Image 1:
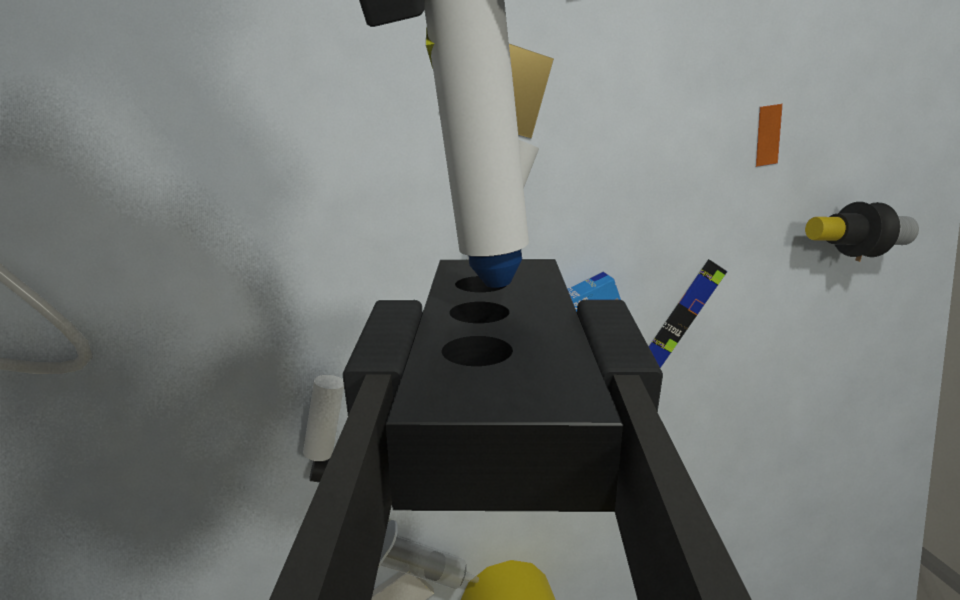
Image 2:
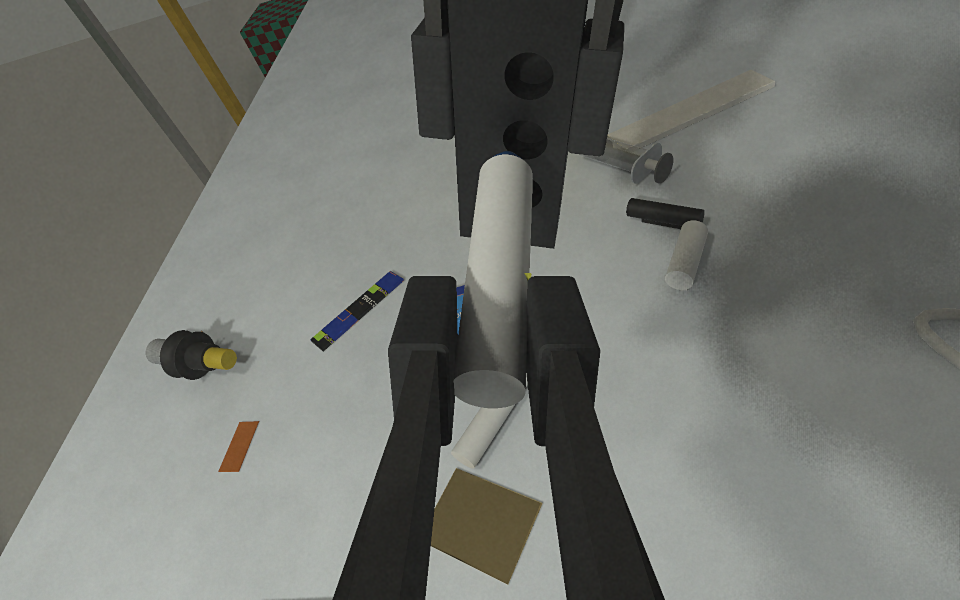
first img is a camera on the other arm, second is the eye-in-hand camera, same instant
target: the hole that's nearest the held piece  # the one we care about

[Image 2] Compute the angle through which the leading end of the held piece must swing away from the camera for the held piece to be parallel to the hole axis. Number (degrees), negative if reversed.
-1
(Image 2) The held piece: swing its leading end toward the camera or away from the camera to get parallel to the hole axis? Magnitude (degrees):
Toward, 1 degree
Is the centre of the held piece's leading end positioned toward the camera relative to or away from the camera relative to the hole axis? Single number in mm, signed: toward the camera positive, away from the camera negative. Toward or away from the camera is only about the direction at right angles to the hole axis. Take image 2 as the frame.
-3.8
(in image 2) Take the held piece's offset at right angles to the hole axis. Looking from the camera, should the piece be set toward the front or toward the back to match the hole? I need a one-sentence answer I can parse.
It should be set toward the front.
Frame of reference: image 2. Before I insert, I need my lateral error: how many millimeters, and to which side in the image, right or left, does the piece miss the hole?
3.7 mm, left
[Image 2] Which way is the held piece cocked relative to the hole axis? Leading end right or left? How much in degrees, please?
Left, 7 degrees
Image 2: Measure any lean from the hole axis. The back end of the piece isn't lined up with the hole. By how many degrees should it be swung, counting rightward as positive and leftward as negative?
-7°
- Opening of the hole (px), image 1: (479, 311)
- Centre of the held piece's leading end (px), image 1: (498, 283)
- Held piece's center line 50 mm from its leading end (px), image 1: (468, 42)
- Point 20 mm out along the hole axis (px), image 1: (478, 224)
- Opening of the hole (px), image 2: (525, 140)
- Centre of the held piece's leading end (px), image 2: (507, 158)
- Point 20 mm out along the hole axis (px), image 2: (514, 181)
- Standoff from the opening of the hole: 5.7 mm
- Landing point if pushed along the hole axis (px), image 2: (510, 147)
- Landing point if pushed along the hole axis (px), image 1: (498, 307)
